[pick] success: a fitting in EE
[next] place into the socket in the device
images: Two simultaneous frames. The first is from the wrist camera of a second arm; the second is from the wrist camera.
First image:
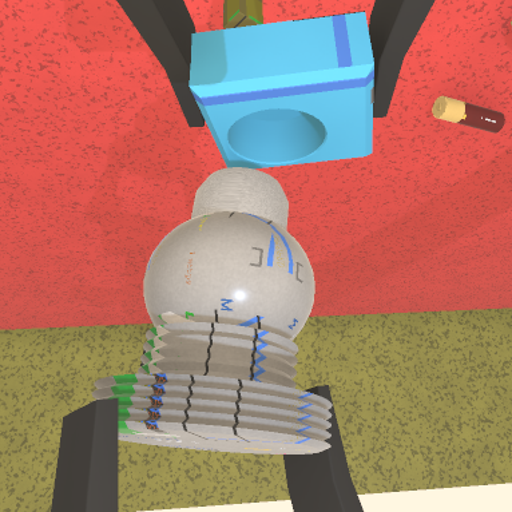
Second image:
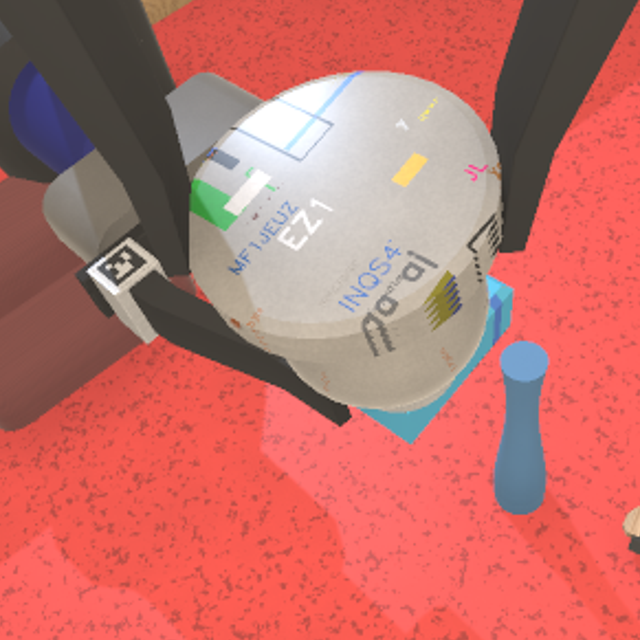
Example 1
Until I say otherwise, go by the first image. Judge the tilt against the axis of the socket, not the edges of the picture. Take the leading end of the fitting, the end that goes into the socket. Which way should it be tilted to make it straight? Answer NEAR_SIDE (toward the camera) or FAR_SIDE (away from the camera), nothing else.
NEAR_SIDE
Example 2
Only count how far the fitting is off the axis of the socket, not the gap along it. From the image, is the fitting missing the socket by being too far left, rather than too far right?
Yes
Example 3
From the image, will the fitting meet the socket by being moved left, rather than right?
No
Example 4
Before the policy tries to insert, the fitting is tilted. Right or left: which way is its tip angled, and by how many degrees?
Right, 7 degrees
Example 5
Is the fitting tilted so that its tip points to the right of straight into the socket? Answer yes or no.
yes
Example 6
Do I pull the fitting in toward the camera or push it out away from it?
Pull it in toward the camera, 15.4 mm.
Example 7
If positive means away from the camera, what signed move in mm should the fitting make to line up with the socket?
-15.4 mm
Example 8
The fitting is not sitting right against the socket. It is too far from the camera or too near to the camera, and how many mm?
Too far from the camera, by 15.4 mm.
